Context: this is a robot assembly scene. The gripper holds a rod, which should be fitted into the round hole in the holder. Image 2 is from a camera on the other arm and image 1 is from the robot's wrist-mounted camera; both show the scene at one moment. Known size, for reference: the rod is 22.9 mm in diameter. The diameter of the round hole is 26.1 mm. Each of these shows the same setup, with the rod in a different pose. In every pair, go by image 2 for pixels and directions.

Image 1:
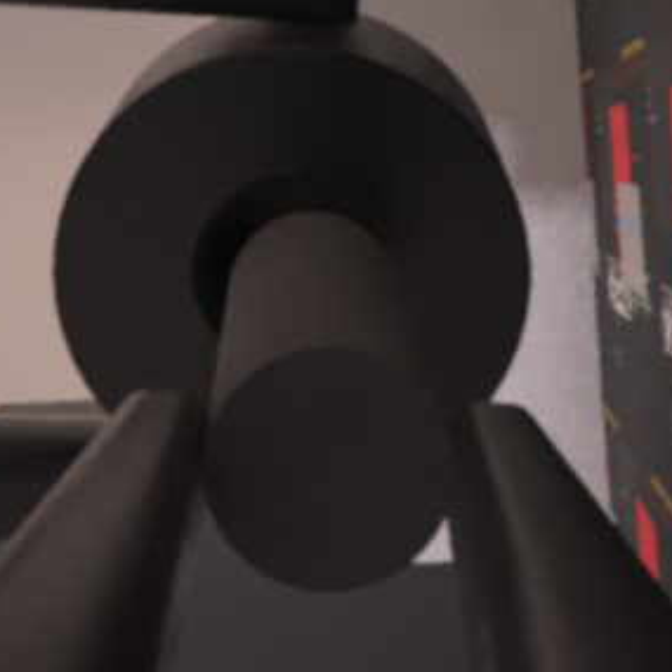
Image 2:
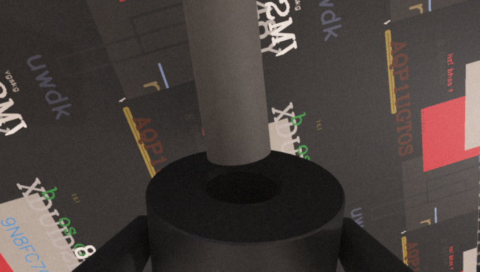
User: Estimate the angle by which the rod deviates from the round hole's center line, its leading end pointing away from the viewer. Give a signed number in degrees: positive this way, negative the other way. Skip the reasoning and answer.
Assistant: -2
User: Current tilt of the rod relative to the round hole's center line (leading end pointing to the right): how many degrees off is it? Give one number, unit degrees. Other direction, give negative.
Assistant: 8

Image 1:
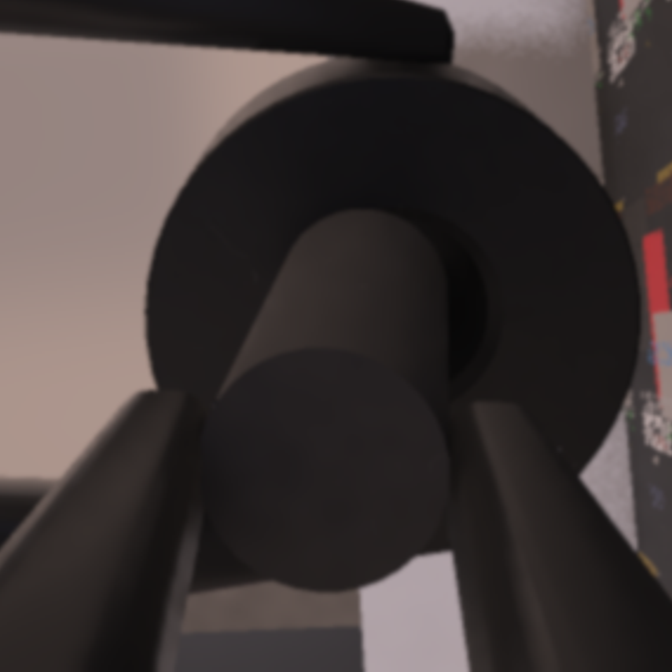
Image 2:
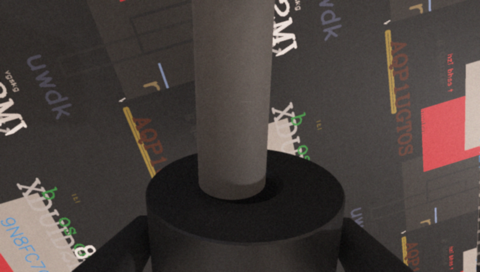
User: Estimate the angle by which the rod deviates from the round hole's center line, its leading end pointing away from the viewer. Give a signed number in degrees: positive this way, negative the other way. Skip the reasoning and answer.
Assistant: 4
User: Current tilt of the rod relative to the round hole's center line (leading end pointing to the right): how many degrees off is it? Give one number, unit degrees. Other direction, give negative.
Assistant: 0

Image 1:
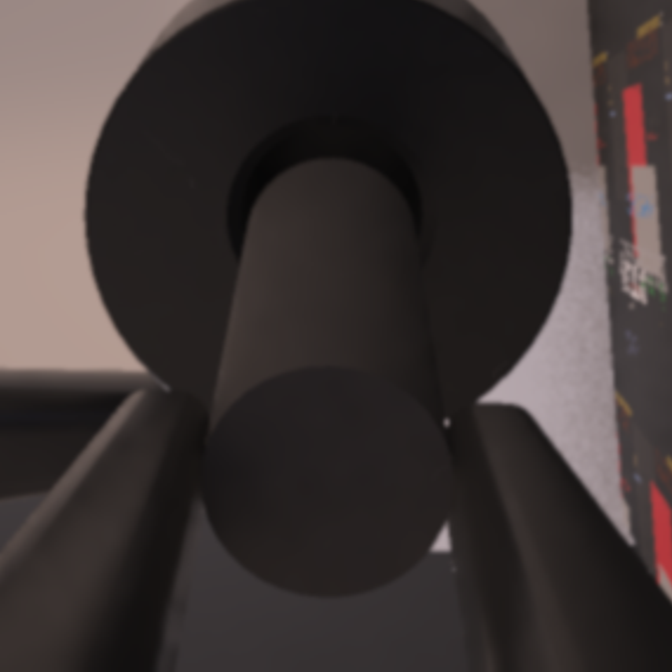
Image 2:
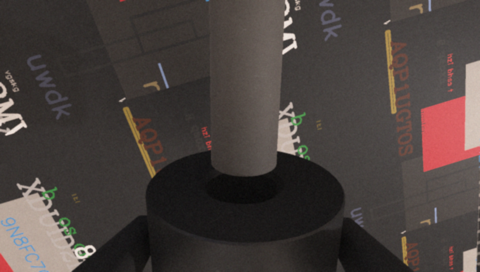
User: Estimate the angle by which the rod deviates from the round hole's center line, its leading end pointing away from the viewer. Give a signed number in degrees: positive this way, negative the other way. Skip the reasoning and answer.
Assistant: 0
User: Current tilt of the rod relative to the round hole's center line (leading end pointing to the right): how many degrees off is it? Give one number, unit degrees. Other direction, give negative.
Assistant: 0
